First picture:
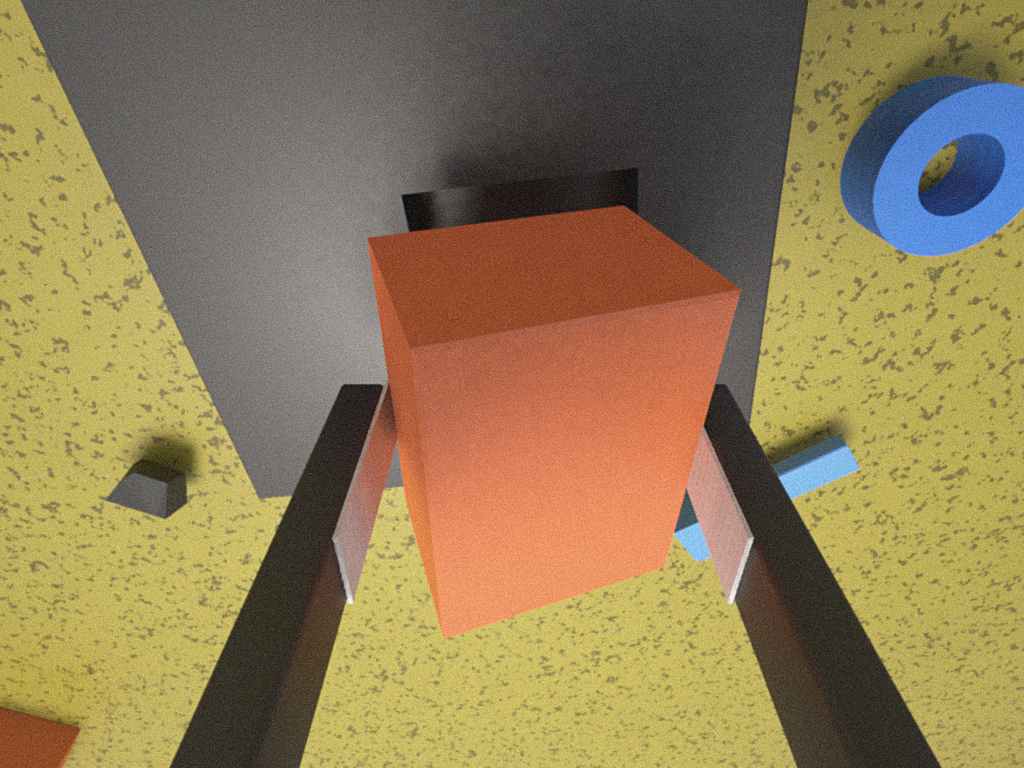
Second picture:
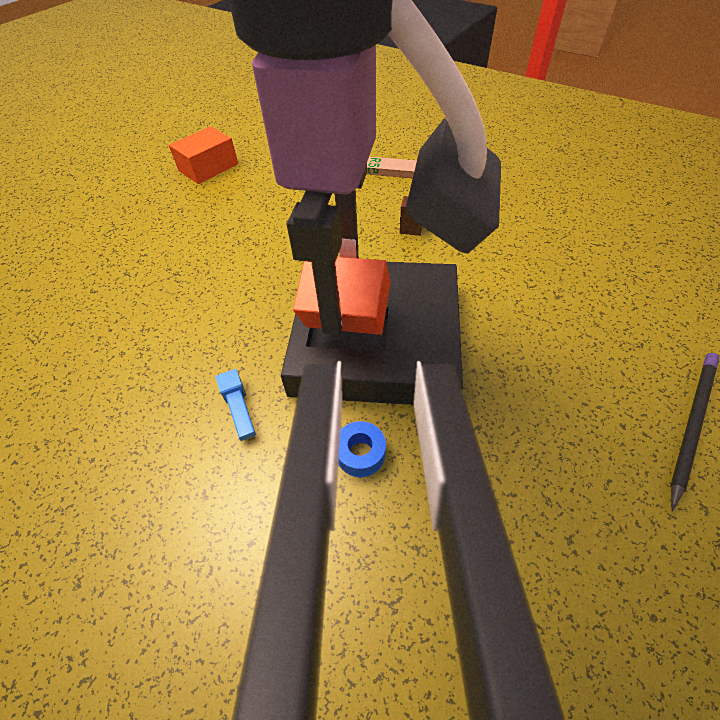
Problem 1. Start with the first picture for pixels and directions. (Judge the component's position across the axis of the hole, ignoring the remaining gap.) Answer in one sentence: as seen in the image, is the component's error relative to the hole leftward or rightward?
Its error is leftward.
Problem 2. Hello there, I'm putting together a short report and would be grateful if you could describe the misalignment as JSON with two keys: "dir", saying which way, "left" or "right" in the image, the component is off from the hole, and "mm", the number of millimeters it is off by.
{"dir": "left", "mm": 6}
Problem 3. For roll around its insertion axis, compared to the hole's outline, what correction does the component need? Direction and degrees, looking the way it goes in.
Counterclockwise 6.3°
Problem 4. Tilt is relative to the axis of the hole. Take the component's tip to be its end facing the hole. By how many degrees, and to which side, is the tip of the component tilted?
19.6° to the left
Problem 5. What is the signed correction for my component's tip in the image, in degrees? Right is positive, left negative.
19.6°
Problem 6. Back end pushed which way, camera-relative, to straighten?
Toward the camera.
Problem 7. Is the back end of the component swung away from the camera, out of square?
Yes
